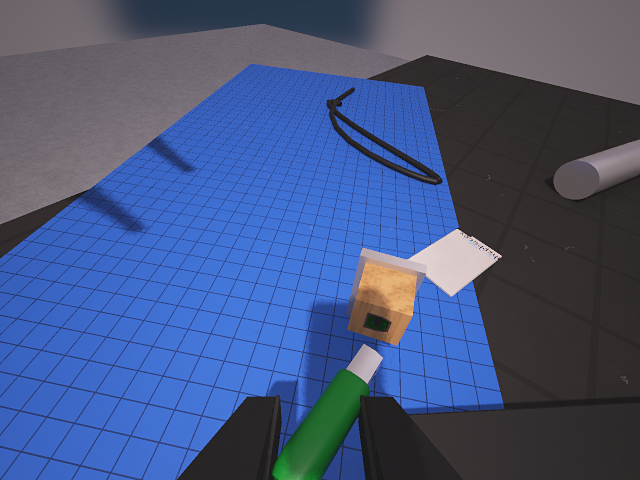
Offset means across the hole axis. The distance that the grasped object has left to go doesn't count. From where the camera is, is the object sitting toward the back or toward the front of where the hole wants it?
front
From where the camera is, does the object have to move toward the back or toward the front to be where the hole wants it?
back
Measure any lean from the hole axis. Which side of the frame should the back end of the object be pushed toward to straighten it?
Right
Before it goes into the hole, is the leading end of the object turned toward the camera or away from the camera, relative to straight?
away
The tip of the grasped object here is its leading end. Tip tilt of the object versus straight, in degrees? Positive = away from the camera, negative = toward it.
+6°
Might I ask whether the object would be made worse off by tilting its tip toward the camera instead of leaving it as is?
No
